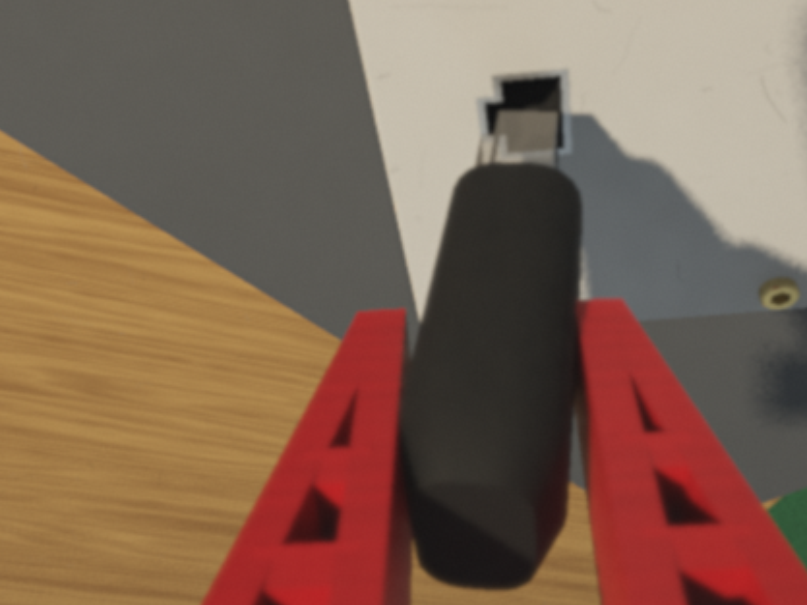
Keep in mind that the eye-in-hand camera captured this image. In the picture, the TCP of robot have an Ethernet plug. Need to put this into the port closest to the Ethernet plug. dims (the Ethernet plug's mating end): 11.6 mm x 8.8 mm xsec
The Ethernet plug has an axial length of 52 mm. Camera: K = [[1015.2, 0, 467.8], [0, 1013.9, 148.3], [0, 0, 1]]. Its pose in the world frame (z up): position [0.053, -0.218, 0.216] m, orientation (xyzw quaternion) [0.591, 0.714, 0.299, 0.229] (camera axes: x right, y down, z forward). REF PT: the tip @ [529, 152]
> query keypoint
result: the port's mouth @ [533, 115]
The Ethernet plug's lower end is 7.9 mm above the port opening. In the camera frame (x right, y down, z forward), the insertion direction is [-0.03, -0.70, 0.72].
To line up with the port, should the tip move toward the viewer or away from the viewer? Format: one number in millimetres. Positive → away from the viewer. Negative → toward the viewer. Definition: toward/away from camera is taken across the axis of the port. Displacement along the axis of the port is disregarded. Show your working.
Tip at [529, 152], port at [533, 115]
Gap along the axis ≈ 7.9 mm
Pushed straight in, it lands at [524, 107]
Its miss has a component of 8.8 px toward the viewer
Scale that way ≈ 6.01 px/mm
Offset = 8.8 / 6.01 = 1.5 mm
Answer: 1.5
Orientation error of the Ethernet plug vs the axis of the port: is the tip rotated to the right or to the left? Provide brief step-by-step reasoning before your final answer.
Tip at [529, 152]
50 mm back along its center line: [477, 516]
If it were straight, that would be at [572, 581]
The difference has a component of 84.2 px to the left
At about 12.68 px/mm, that's 84.2 / 12.68 = 6.6 mm
Its back end leans asin(6.6 / 50) = 8° that way, so its tip points to the right
Answer: right
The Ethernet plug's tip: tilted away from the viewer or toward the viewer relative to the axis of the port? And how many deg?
11° away
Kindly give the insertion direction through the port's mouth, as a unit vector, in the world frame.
[0.00, 0.00, -1.00]
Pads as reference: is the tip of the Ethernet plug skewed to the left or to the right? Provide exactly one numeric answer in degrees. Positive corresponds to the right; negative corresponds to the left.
8
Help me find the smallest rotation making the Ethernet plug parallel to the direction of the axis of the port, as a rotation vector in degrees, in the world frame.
[-11, 8, 0]
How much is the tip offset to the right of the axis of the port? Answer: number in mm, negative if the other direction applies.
-0.9
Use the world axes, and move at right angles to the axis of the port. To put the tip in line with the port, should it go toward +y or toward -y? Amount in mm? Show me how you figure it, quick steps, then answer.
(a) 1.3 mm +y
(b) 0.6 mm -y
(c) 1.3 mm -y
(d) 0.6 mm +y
Move to the right ≈ 0.9 mm, along [-0.31, 0.95, 0.00]
Move away from the viewer ≈ 1.5 mm, along [0.95, 0.31, 0.00]
y: 0.9 × 0.95 + 1.5 × 0.31 = 1.3 mm
Answer: a
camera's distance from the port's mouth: 12.5 cm
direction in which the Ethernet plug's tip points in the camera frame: [0.13, -0.55, 0.82]
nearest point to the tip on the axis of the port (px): [538, 160]
